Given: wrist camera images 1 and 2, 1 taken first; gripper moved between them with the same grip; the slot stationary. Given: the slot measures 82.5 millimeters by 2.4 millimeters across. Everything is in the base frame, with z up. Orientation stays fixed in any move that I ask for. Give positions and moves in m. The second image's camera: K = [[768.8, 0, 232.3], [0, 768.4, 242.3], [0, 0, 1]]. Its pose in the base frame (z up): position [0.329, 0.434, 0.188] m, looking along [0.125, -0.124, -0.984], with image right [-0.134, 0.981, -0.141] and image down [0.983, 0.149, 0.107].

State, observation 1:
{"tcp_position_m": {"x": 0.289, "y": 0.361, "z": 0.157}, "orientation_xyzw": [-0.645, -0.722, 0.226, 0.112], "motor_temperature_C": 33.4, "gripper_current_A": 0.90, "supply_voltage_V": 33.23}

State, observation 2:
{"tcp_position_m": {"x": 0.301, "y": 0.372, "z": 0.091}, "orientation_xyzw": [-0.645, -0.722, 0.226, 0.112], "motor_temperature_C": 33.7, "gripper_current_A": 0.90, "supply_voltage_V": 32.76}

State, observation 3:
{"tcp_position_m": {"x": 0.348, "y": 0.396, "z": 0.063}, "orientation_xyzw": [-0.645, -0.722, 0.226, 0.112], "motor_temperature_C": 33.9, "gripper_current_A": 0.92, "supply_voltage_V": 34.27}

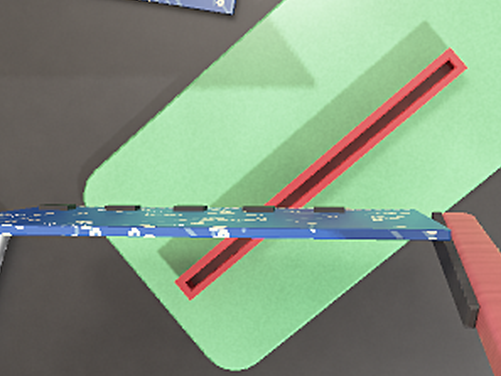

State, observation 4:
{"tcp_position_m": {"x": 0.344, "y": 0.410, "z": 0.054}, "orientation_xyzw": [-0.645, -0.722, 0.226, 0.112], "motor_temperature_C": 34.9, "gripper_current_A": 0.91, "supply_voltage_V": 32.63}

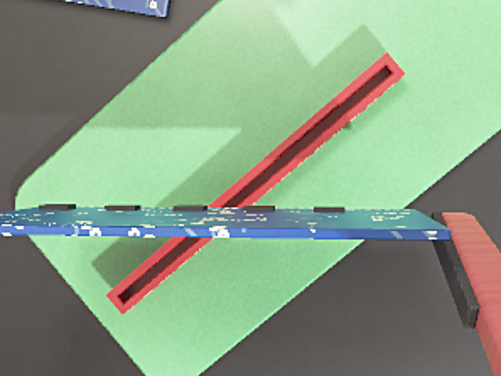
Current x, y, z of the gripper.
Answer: {"x": 0.344, "y": 0.410, "z": 0.054}
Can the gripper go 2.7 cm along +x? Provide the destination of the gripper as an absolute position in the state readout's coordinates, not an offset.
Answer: {"x": 0.371, "y": 0.410, "z": 0.054}
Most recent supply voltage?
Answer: 32.63 V
